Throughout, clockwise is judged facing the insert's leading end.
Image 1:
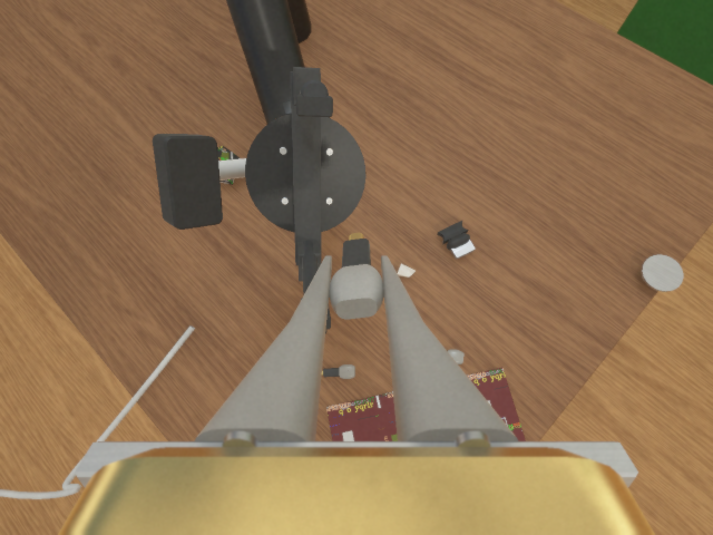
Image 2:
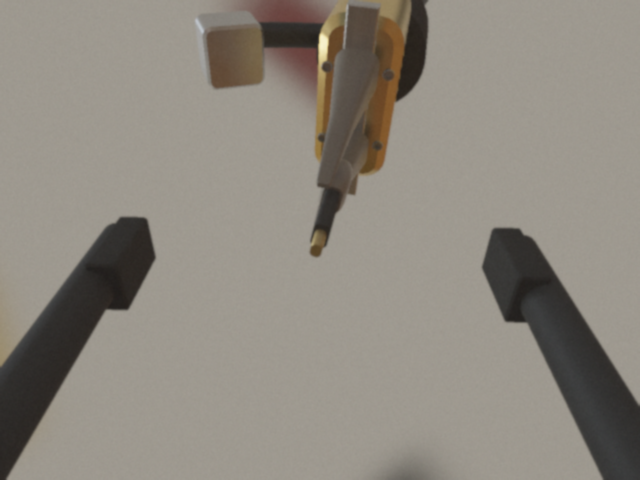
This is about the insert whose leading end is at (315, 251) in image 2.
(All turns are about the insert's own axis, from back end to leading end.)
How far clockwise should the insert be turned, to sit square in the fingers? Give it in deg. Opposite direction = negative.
-8.1

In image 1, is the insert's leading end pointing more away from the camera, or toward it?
away

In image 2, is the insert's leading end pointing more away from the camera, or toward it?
toward
